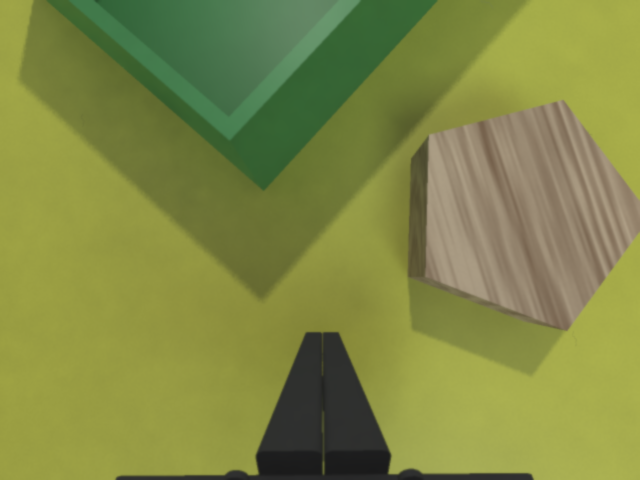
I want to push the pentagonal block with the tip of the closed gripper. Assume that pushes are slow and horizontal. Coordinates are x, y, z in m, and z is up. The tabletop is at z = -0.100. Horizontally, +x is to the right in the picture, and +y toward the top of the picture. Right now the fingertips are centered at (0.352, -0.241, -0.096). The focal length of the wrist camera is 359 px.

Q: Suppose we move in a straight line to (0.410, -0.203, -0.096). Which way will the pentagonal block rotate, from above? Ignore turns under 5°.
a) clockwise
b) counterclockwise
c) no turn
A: c

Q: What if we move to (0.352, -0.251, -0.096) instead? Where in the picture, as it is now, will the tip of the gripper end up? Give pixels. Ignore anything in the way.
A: (322, 367)
